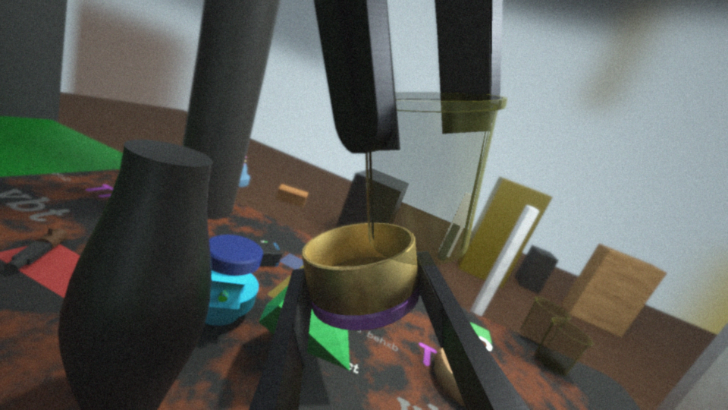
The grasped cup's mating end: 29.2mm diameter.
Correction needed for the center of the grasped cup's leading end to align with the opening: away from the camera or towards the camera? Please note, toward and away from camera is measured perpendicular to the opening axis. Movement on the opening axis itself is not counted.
away

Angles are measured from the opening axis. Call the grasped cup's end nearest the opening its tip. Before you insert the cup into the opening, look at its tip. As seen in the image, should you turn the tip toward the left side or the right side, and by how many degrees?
The right side, 7 degrees

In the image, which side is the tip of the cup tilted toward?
Left

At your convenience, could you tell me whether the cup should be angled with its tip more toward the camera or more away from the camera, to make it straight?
Toward
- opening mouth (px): (358, 241)
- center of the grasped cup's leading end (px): (417, 237)
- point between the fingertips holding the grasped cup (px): (425, 140)
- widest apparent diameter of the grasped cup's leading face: 100 px
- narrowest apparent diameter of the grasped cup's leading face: 48 px
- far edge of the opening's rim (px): (359, 224)
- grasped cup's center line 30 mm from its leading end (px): (425, 136)
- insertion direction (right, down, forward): [0.12, 0.96, 0.26]
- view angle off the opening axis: 68°
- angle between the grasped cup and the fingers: 11°
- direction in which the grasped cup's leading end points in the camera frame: [0.00, 0.92, 0.40]
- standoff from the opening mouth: 8.2 mm
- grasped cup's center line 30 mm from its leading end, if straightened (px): (408, 135)
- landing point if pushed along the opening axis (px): (419, 262)
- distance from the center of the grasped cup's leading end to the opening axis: 29.5 mm
